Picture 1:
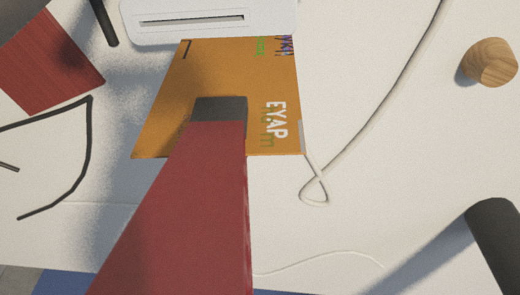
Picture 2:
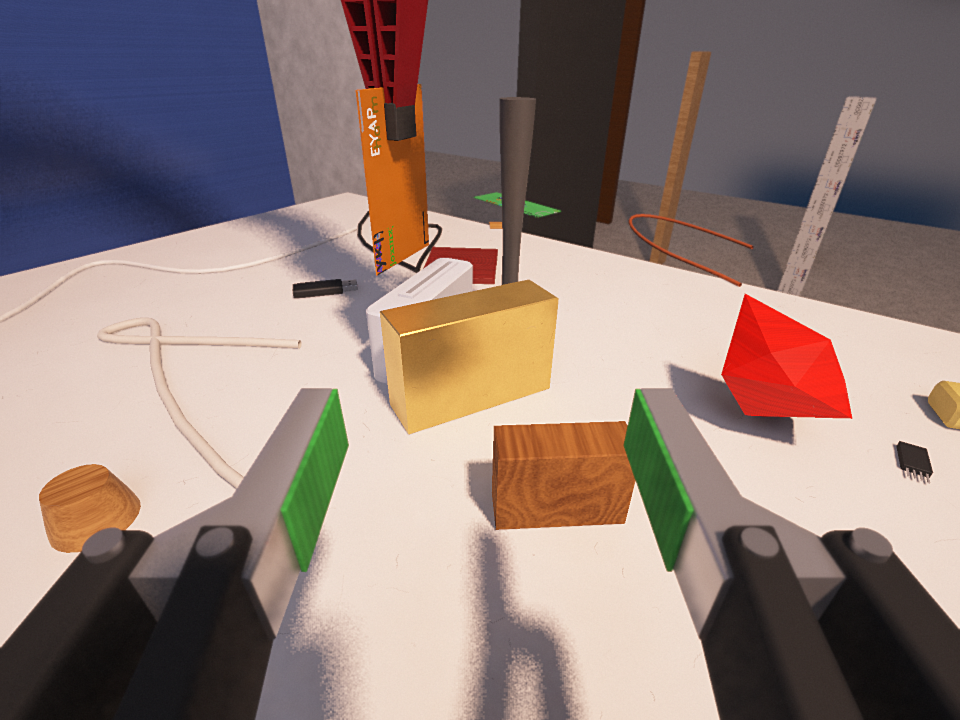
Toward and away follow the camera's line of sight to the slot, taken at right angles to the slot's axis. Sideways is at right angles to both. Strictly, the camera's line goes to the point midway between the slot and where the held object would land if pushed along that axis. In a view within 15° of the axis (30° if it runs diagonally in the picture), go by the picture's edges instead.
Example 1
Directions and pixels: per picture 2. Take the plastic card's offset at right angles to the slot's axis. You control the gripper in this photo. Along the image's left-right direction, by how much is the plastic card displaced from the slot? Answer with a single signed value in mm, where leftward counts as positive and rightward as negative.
+15 mm
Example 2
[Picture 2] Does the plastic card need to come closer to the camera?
No.
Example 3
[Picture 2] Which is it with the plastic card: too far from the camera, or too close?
Too close to the camera, 20 mm.
